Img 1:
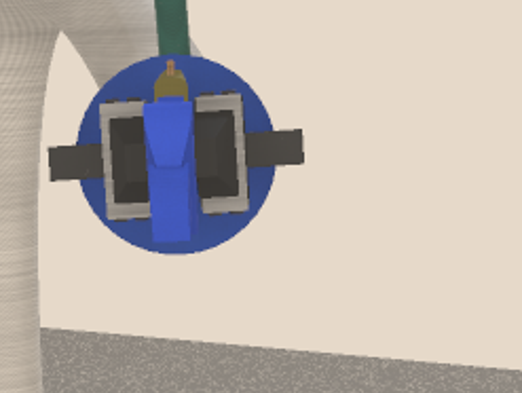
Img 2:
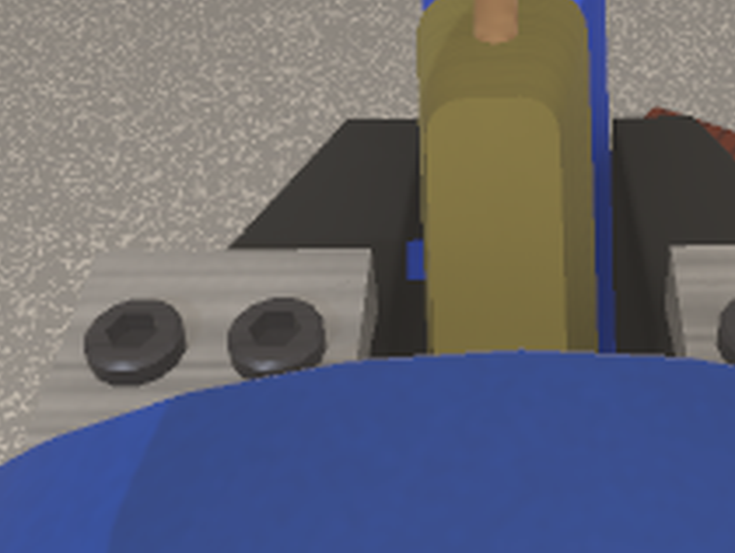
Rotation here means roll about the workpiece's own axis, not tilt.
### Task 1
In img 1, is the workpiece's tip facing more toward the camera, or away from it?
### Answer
Toward
